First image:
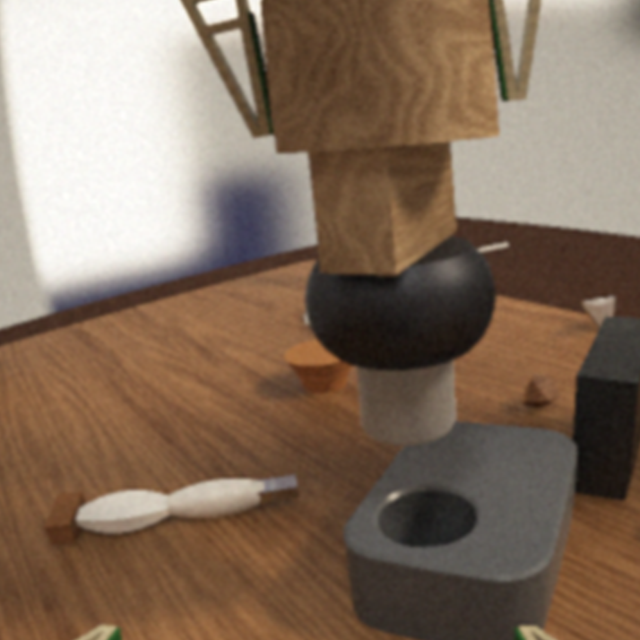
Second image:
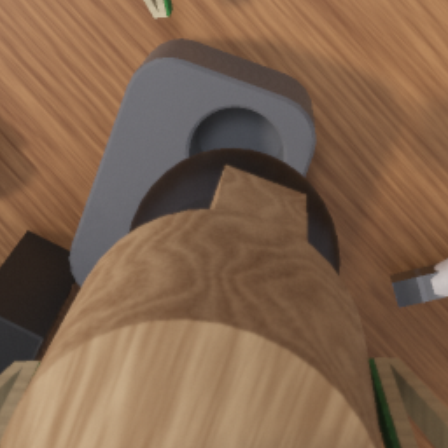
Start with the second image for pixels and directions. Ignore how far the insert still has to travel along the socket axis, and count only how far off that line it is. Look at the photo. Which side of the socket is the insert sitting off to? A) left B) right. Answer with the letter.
B
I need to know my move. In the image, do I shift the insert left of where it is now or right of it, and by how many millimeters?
Left of it, 3.4 mm
